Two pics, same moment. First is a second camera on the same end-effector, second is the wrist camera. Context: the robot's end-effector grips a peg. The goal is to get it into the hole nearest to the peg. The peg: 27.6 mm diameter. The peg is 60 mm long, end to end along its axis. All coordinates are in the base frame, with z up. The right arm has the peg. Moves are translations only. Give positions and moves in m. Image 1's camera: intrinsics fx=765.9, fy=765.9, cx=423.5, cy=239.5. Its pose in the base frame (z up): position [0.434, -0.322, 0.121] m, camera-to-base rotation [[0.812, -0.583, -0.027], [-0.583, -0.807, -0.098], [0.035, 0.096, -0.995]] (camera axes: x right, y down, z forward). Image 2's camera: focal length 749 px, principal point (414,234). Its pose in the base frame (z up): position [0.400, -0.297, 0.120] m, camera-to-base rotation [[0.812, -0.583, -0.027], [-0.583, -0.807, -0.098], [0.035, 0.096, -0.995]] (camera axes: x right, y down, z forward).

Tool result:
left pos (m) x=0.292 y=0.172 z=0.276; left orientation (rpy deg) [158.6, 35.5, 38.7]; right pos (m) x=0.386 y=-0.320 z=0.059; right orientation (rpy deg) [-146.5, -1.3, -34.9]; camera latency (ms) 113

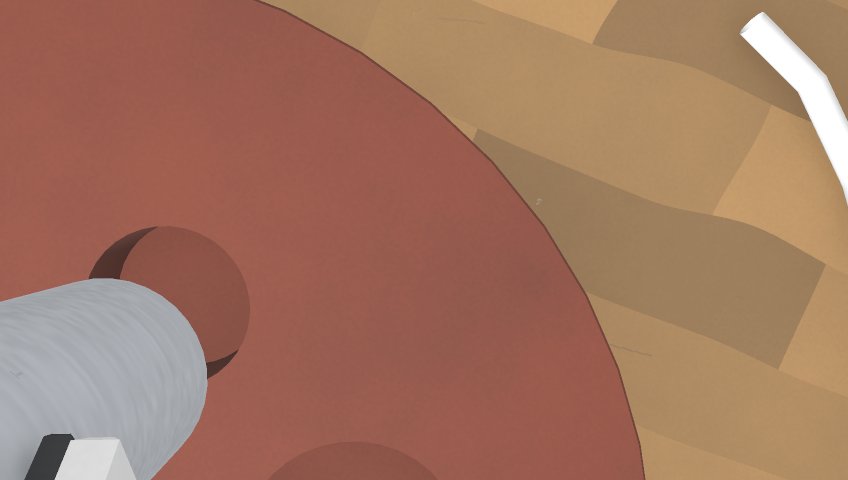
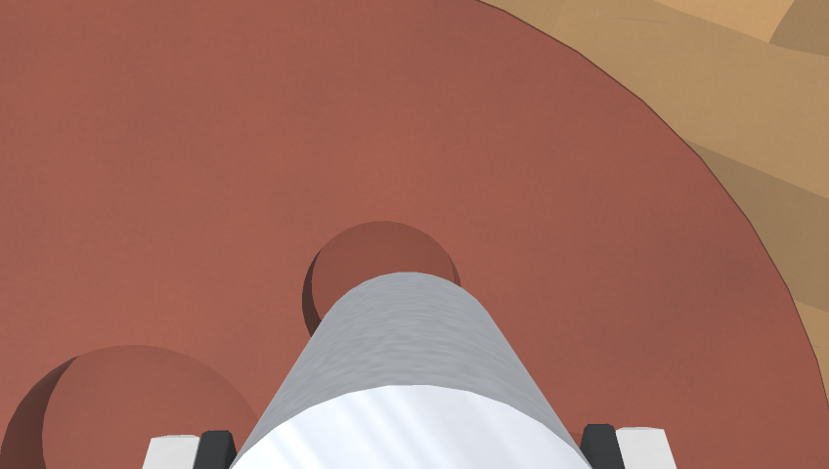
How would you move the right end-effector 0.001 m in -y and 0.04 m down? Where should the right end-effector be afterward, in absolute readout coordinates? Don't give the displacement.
x=0.386 y=-0.321 z=0.019
